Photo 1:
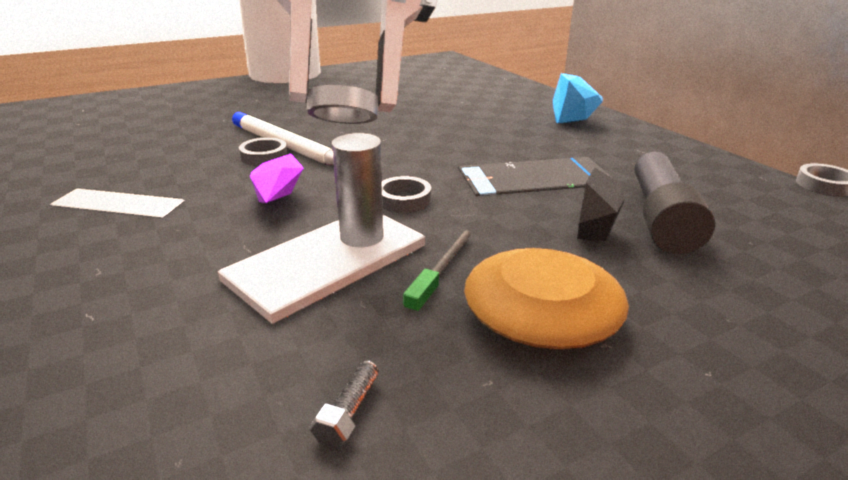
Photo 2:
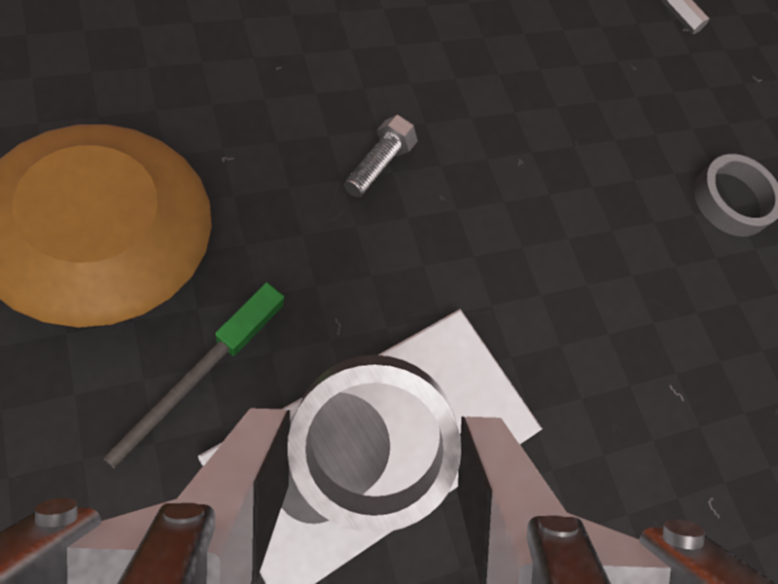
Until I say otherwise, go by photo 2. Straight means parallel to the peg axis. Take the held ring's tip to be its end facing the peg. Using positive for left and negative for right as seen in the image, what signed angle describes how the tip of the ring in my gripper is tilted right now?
-9°
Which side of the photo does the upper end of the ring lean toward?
The left.
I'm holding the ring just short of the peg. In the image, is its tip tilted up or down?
Up
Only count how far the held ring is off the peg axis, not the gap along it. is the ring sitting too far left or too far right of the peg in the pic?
too far right
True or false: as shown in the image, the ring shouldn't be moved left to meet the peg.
False
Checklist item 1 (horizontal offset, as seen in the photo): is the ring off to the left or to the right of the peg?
Right
